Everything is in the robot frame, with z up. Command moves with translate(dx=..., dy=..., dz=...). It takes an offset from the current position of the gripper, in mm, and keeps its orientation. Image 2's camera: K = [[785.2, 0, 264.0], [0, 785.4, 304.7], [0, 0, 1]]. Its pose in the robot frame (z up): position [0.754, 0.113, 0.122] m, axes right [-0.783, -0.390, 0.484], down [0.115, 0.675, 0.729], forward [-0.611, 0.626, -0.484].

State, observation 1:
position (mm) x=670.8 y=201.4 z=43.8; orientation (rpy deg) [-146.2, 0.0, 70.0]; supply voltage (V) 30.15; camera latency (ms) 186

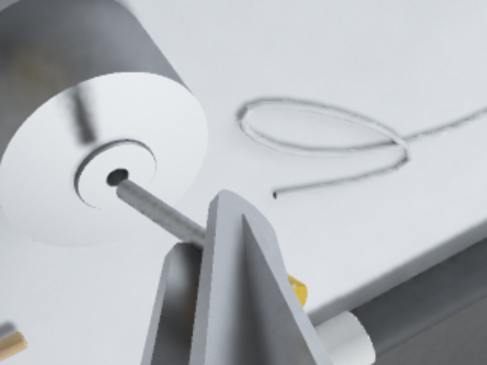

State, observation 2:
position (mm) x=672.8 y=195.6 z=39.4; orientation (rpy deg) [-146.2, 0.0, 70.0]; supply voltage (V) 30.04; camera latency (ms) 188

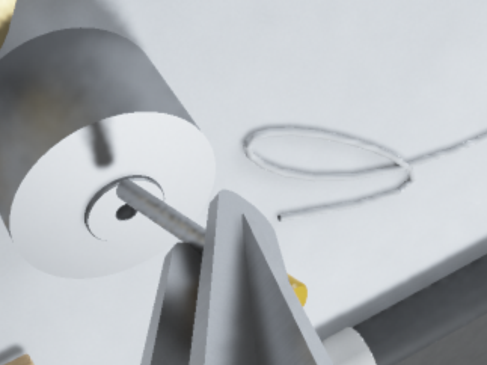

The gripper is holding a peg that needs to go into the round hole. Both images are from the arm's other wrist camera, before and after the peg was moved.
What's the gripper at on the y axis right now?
195.6 mm

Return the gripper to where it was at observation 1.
translate(dx=-2.0, dy=5.8, dz=4.4)
